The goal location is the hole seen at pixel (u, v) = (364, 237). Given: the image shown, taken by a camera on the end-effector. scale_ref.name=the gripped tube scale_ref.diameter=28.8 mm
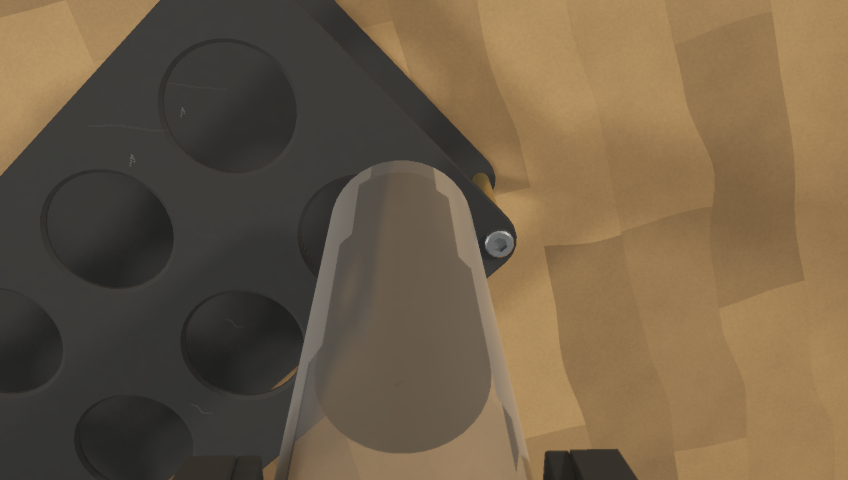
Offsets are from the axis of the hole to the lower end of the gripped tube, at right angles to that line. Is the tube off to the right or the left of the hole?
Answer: It's off to the right.
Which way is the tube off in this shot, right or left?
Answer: It's off to the right.
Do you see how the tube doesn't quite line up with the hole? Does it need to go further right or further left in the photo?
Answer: It needs to go further left.
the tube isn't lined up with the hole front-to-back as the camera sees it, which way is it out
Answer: forward, toward the camera
